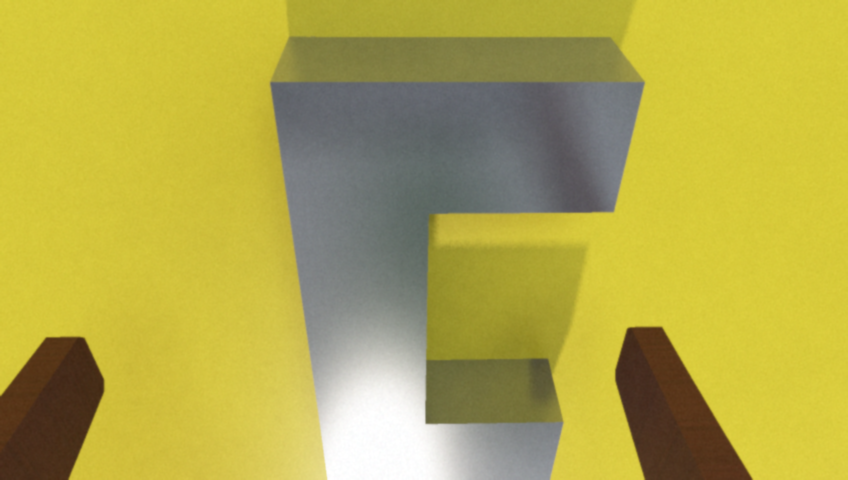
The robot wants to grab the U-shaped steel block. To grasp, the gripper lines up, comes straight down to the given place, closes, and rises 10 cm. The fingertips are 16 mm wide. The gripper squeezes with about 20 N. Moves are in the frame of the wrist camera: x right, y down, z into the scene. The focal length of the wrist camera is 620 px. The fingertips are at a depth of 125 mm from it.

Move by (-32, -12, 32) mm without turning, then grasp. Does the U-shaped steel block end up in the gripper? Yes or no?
Yes

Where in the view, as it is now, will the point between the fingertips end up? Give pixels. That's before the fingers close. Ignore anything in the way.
(248, 284)

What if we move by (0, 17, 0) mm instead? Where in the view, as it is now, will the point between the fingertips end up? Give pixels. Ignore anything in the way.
(360, 438)

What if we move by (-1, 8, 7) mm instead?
(357, 385)
